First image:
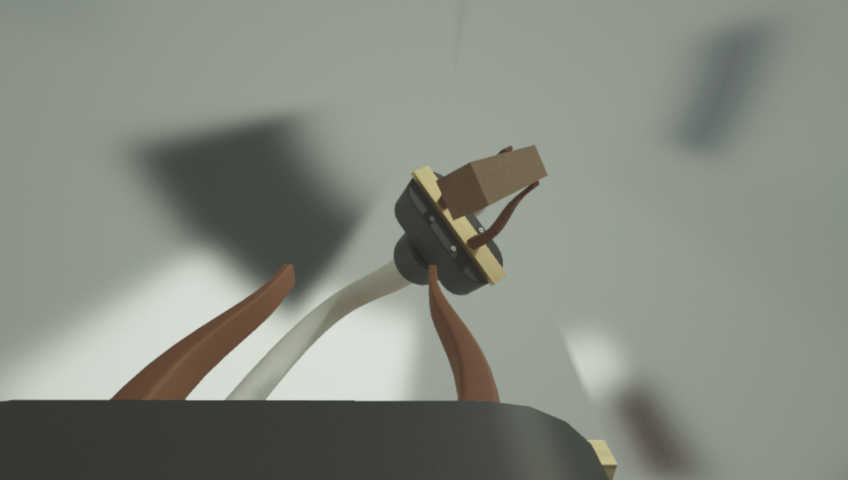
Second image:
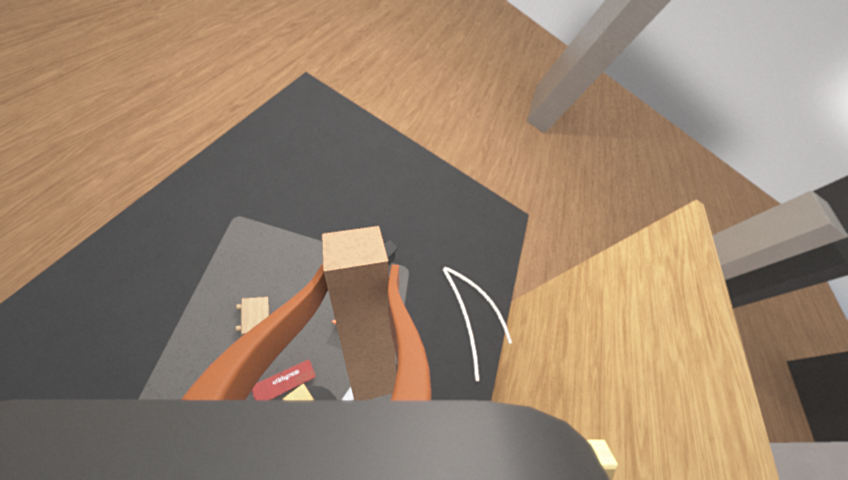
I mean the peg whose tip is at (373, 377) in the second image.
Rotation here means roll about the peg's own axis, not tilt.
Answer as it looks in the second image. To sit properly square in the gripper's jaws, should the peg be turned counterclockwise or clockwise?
clockwise

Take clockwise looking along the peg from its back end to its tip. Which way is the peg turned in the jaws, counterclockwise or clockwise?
counterclockwise

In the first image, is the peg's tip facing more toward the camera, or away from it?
toward

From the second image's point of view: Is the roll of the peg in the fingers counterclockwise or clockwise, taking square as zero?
counterclockwise
